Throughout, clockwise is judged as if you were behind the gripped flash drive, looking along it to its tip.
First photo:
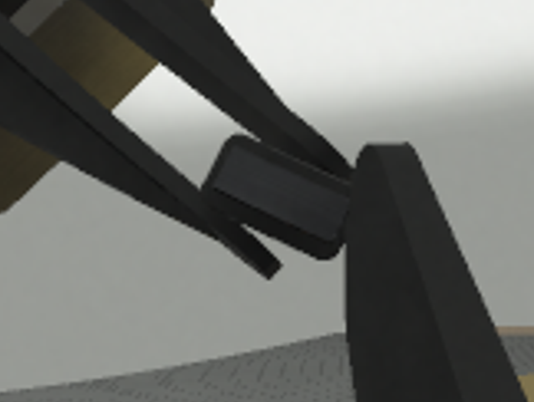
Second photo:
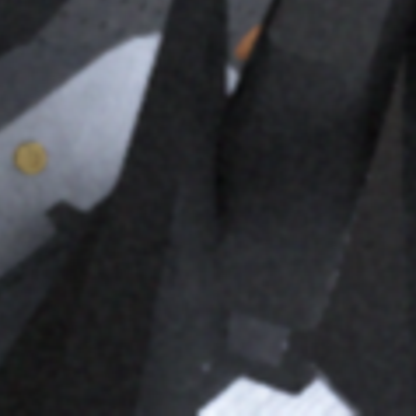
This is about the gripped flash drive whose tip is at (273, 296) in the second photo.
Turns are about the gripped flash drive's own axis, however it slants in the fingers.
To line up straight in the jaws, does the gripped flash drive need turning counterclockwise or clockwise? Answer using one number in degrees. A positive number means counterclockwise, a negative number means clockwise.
15

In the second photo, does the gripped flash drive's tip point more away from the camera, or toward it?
Away

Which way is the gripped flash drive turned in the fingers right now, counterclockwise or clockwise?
Clockwise
